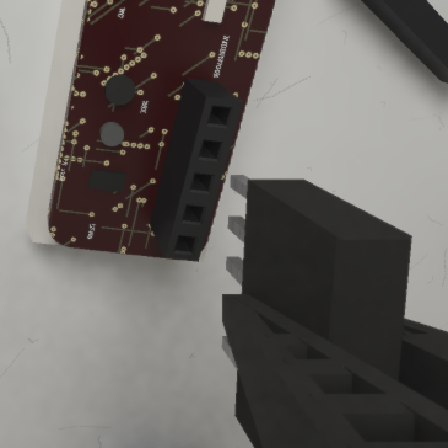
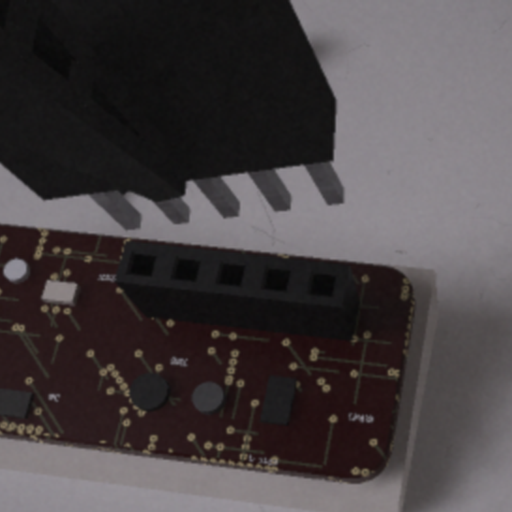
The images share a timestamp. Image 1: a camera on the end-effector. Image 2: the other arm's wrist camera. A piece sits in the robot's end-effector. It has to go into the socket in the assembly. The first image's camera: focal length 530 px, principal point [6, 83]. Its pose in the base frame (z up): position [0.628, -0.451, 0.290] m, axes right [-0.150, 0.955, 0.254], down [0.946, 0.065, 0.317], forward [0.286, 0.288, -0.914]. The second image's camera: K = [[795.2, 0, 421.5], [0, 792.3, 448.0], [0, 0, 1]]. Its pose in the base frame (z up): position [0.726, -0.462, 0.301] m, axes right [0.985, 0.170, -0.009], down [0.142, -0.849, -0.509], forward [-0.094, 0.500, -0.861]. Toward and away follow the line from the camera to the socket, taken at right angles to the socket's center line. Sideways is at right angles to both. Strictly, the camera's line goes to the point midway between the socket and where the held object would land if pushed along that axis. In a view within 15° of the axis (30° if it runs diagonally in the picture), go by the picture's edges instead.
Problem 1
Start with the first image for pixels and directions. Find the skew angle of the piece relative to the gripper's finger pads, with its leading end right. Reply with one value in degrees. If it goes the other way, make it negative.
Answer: -1

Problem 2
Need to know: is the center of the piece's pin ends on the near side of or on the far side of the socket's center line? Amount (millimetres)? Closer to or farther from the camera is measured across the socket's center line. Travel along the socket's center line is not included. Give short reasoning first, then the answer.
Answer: The first image: leading end at [232, 262], socket at [202, 183]
The second image: leading end at [232, 210], socket at [231, 273]
Let g be the gap along the axis, d the offset away from the first image's camera, and s the offset to the right in the first image
s ≈ -4.2 mm
In the first image it looks 14.8 mm out along the axis: 0.56 g + 0.83 d + 0.02 s = 14.8
In the second image it looks 4.6 mm across the axis (right is positive): 1.0 d - 0.1 s = 4.6
Solving: g = 20.4 mm, d = 4.2 mm
So: far side, 4.2 mm

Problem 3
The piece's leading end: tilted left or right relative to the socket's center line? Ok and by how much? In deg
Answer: left, 7 degrees

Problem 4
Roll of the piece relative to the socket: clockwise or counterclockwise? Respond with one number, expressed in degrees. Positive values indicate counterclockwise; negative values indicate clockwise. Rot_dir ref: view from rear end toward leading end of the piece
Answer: 8

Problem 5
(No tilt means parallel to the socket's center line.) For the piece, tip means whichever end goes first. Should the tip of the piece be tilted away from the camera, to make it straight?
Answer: No

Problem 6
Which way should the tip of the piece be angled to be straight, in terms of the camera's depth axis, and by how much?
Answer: Toward the camera, 8°

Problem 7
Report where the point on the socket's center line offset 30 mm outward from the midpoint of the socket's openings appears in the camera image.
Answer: [264, 267]

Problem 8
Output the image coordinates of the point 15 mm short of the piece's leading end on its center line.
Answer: [272, 305]

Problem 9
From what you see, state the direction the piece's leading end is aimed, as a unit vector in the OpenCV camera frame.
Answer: [-0.01, -0.12, 0.99]

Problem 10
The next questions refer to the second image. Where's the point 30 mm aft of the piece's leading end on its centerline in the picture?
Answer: [111, 58]

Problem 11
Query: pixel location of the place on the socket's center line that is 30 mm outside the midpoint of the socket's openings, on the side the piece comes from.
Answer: [169, 165]

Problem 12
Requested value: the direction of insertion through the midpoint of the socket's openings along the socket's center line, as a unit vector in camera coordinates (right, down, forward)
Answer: [0.05, 0.27, 0.96]

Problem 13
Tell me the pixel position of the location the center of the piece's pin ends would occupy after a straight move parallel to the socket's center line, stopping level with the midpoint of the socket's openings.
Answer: [265, 277]

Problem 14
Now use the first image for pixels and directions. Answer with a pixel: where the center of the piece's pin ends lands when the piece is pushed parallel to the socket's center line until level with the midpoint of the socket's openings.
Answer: [195, 207]

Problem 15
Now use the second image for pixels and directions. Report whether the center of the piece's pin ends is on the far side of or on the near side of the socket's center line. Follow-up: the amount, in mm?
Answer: near side, 3.7 mm
